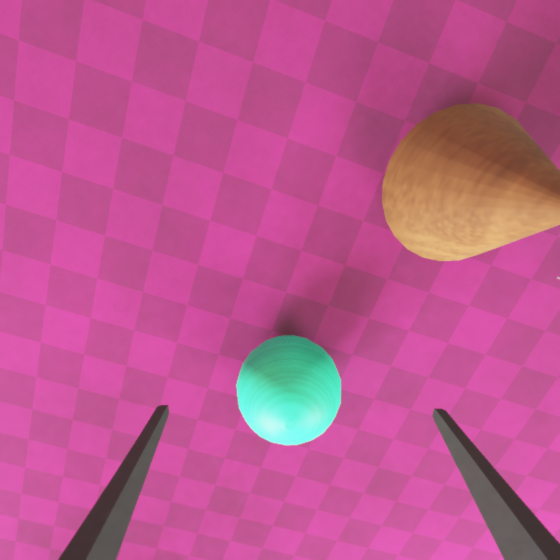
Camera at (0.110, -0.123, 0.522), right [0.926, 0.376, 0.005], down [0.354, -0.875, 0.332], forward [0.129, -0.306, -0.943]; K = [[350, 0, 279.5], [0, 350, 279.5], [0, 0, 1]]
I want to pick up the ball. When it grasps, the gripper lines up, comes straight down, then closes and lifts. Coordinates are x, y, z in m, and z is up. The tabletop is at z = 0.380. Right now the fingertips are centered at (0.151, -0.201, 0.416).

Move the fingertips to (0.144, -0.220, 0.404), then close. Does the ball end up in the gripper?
No.

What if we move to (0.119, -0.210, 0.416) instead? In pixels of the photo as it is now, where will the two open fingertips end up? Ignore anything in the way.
(75, 399) and (343, 403)

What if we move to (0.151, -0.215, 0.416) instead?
(157, 438) and (413, 441)

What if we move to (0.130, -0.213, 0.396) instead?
(126, 383) and (355, 386)

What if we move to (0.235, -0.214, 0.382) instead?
(344, 433) and (537, 435)
